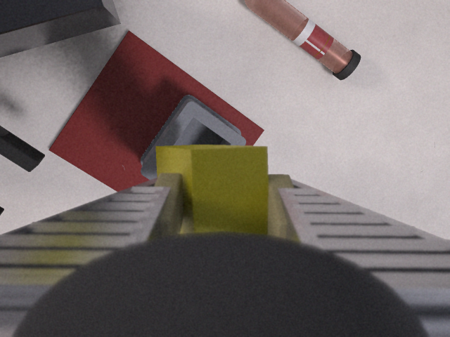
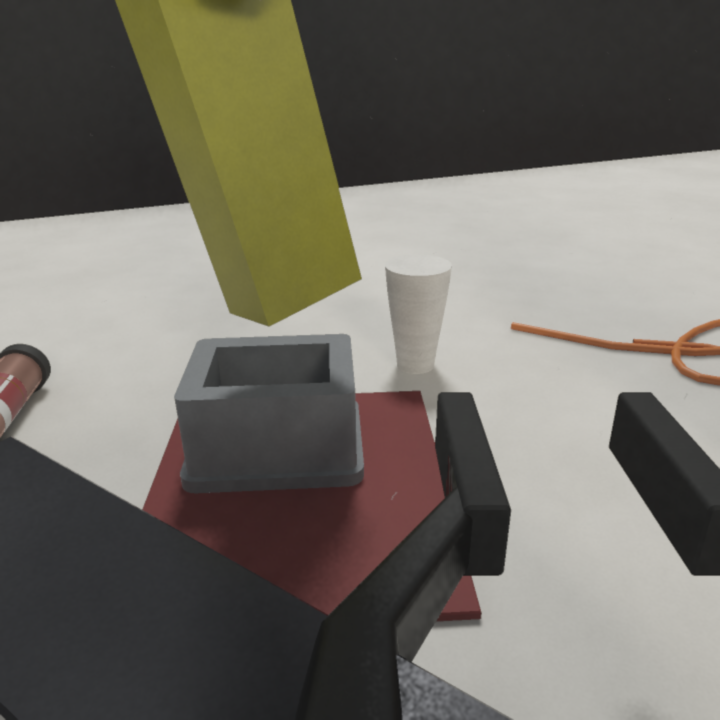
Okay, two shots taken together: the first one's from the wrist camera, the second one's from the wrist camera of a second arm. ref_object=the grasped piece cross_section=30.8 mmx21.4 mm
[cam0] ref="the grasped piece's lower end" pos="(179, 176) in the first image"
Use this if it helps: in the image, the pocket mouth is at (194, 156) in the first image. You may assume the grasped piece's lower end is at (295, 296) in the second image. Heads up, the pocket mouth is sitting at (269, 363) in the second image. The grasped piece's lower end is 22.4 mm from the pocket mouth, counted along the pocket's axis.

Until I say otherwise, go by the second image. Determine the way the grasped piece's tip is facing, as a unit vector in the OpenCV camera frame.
[0.24, 0.87, 0.44]

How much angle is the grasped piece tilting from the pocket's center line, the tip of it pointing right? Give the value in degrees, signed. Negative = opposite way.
13

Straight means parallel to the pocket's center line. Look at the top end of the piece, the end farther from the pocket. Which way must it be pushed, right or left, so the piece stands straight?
Right

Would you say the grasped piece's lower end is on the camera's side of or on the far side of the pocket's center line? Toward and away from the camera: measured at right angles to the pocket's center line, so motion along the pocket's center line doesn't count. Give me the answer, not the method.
Camera's side

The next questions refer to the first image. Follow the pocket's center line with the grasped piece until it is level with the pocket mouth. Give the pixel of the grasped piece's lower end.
(178, 165)

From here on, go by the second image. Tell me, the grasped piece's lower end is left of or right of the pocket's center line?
Right

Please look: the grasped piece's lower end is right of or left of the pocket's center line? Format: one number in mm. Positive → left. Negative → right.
-8.7

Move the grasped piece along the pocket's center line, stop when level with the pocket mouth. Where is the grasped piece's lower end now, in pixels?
(300, 369)

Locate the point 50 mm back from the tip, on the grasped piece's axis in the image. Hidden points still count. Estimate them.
(236, 105)

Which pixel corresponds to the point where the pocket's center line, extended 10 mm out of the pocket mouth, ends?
(267, 332)

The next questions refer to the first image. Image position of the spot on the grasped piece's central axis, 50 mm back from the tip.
(201, 188)

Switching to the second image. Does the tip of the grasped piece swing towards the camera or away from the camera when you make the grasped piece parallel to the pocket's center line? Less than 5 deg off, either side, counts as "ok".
ok

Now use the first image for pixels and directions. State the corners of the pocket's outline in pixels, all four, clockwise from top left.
(193, 117), (231, 143), (194, 194), (156, 169)

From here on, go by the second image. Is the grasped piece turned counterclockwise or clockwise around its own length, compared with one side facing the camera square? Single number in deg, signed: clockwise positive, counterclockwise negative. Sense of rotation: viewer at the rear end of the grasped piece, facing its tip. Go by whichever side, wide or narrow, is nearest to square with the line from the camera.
-28

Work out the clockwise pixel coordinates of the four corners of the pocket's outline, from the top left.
(216, 347), (329, 343), (329, 382), (202, 387)

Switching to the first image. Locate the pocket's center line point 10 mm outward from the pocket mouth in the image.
(195, 160)

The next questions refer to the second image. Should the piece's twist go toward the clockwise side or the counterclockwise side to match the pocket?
clockwise

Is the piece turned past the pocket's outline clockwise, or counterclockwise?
counterclockwise
